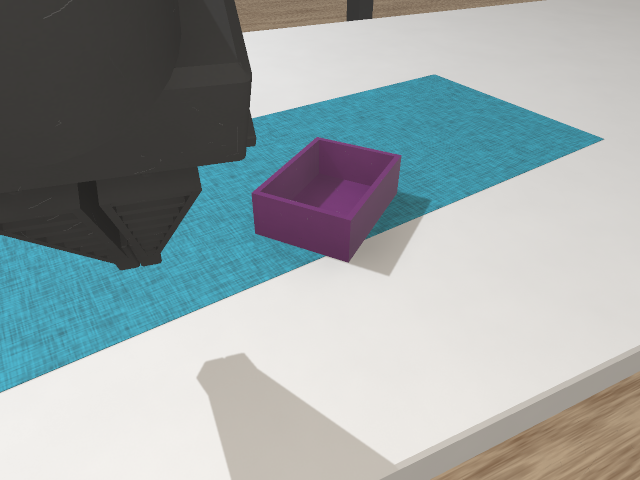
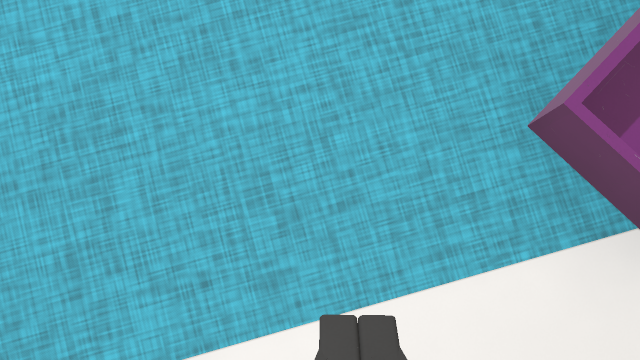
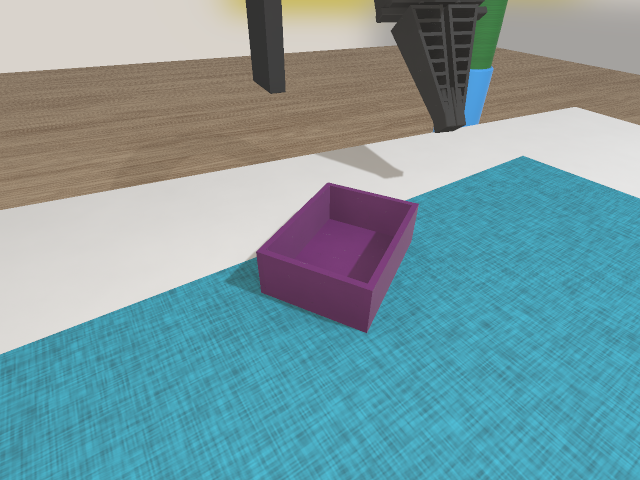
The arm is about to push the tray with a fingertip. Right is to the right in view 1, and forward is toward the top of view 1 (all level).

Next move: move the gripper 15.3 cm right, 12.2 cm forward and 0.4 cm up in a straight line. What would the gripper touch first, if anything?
Nothing
